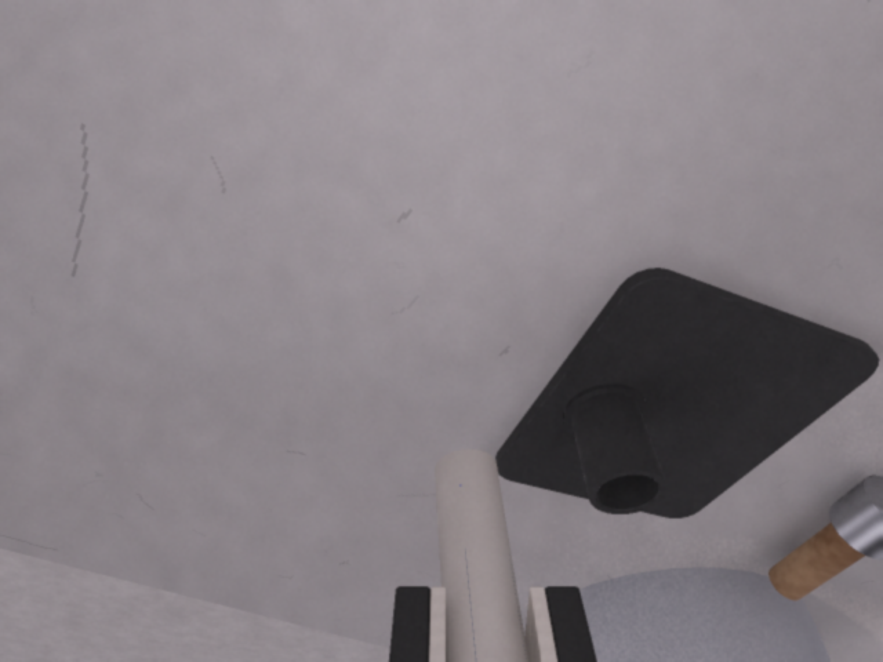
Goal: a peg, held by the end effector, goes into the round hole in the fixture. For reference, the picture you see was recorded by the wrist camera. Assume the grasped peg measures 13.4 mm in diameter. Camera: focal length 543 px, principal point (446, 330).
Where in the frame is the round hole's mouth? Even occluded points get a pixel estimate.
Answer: (627, 493)
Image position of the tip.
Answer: (465, 468)
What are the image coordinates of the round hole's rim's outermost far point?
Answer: (628, 510)
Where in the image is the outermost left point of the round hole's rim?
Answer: (596, 497)
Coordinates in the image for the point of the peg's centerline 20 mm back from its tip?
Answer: (475, 558)
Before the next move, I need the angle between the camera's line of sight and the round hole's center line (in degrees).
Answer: 58.9
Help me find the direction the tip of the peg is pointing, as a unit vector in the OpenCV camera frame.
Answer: [-0.07, -0.65, 0.76]
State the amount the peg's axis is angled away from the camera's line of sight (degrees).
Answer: 55.0
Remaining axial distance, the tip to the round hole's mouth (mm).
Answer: 2 mm
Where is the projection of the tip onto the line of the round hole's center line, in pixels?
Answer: (629, 500)
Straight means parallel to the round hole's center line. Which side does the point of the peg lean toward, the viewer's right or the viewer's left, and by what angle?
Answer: The viewer's left, 3.7°
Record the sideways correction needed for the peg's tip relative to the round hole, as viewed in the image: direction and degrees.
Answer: Right, 3.7°
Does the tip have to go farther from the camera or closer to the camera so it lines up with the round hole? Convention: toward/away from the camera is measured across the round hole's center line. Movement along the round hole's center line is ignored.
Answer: Farther
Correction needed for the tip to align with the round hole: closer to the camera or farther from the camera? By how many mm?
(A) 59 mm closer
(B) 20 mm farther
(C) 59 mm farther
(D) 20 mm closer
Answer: B
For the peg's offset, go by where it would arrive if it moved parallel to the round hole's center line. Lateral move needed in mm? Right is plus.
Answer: 34 mm
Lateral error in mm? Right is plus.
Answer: -34 mm
